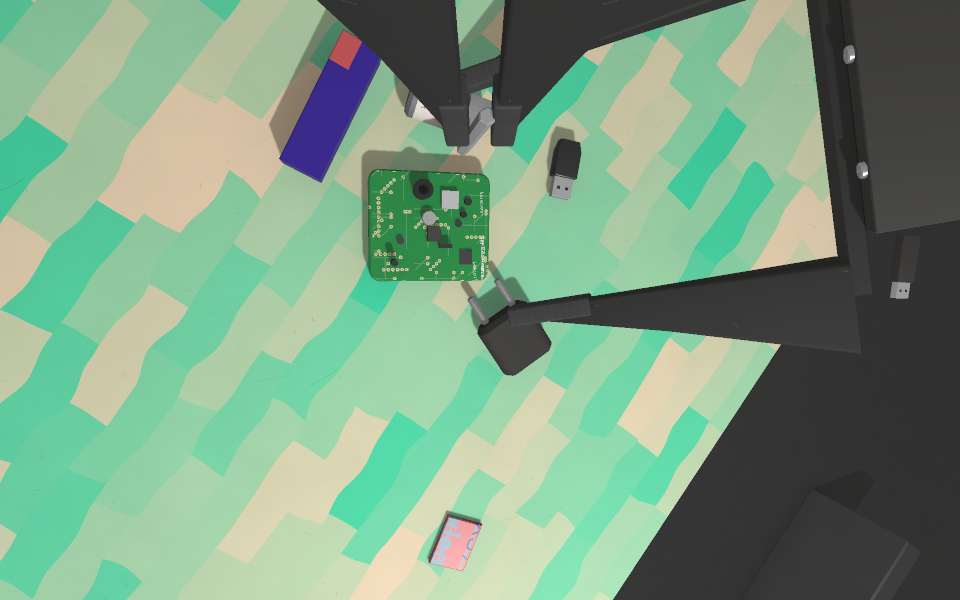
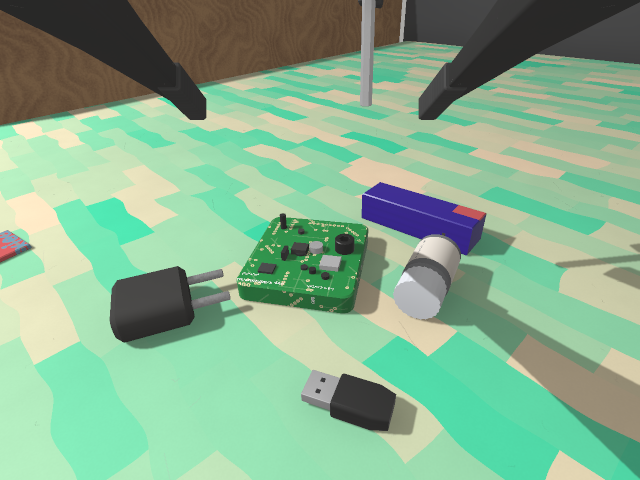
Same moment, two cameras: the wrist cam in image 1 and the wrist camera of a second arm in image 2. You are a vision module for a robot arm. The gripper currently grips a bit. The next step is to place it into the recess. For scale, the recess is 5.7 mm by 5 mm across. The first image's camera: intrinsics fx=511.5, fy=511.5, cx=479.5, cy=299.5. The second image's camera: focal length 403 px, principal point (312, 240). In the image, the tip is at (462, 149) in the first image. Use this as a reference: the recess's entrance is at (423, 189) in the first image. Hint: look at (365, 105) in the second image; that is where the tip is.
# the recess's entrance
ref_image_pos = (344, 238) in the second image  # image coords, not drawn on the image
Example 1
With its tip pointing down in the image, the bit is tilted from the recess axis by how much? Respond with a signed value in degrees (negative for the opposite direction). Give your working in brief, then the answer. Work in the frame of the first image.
Tip at (462, 149)
50 mm back along its center line: (480, 125)
If it were straight, that would be at (498, 122)
The difference has a component of 3.3 px down in the image
At about 3.46 px/mm, that's 3.3 / 3.46 = 1.0 mm
Its tail end leans asin(1.0 / 50) = 1° that way, so its tip points up in the image
Answer: -1
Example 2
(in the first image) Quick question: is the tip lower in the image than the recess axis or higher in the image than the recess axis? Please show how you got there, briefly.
Tip at (462, 149), recess at (423, 189)
Gap along the axis ≈ 71.5 mm
Pushed straight in, it lands at (433, 171)
Its miss has a component of 17.8 px up in the image
Scale that way ≈ 1.93 px/mm
Offset = 17.8 / 1.93 = 9.2 mm
Answer: Higher
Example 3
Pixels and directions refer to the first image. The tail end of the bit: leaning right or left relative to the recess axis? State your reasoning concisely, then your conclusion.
Tip at (462, 149)
50 mm back along its center line: (480, 125)
If it were straight, that would be at (498, 122)
The difference has a component of 17.2 px left
At about 3.23 px/mm, that's 17.2 / 3.23 = 5.3 mm
Its tail end leans asin(5.3 / 50) = 6° that way, so its tip points right
Answer: Left
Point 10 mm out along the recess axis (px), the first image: (426, 187)
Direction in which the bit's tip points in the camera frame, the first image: [-0.14, -0.14, 0.98]
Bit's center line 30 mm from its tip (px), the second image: (368, 24)
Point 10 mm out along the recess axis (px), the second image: (344, 222)
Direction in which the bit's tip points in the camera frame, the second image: [0.03, 0.88, 0.47]
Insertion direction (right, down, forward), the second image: [0.04, 0.83, 0.56]
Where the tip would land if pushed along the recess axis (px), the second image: (360, 245)
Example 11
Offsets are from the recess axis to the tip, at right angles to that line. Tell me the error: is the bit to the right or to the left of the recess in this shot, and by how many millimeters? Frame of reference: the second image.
To the right, 8.5 millimeters
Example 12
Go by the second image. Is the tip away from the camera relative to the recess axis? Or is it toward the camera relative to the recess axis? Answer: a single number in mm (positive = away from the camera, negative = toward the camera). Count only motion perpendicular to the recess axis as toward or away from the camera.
-6.3
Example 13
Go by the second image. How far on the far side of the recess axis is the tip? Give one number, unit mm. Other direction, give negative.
-6.3
